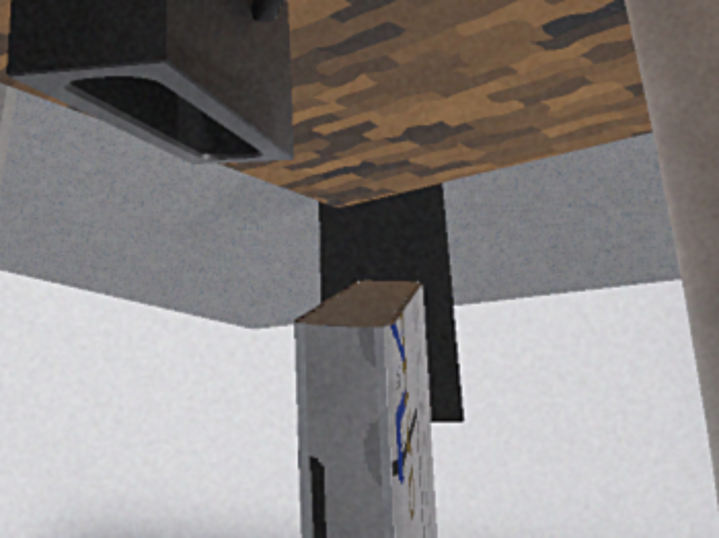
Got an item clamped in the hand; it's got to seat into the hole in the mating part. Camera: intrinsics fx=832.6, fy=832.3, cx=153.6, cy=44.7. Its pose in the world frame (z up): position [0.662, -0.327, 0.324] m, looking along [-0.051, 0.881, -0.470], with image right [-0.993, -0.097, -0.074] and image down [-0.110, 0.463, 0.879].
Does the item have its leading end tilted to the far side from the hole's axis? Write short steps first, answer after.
If it were straight, the item would be seen about 90° from end-on
It's seen about 95° from end-on
Its tail end leans 95 - 90 = 5° to the far side, so its leading end points to the near side
Final answer: no
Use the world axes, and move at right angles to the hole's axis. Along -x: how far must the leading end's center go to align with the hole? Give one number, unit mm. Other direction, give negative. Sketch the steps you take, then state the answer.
Move right ≈ -32.8 mm, along [-0.97, -0.23, -0.04]
Move to the far side ≈ 4.8 mm, along [-0.22, 0.96, -0.20]
x: -32.8 × -0.97 + 4.8 × -0.22 = 30.8 mm
Final answer: -30.8
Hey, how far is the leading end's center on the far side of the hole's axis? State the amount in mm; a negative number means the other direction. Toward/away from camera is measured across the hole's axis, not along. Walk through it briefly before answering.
Leading end at [371, 298], hole at [182, 127]
Gap along the axis ≈ 31.1 mm
Pushed straight in, it lands at [359, 119]
Its miss has a component of 5.2 px to the near side
Scale that way ≈ 1.07 px/mm
Offset = 5.2 / 1.07 = 4.9 mm
Final answer: -4.9
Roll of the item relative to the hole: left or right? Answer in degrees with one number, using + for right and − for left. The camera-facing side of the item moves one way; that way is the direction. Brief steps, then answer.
Across its leading end, its midline runs from [331, 297] to [411, 299]
Matched to the hole, that would run from [331, 297] to [411, 299]
So it's rolled about 0°
Final answer: 0
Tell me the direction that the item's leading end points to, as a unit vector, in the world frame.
[0.10, -0.28, -0.96]
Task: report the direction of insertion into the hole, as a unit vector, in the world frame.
[0.08, -0.19, -0.98]
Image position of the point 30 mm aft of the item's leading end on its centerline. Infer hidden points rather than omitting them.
[380, 489]
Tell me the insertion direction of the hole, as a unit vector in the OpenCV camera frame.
[0.01, -0.96, 0.29]
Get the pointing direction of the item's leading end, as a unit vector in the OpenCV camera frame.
[0.00, -0.98, 0.20]
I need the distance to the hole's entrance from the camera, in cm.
16.1 cm
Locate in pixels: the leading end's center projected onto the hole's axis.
[182, 296]
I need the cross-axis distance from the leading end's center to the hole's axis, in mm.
33.2 mm
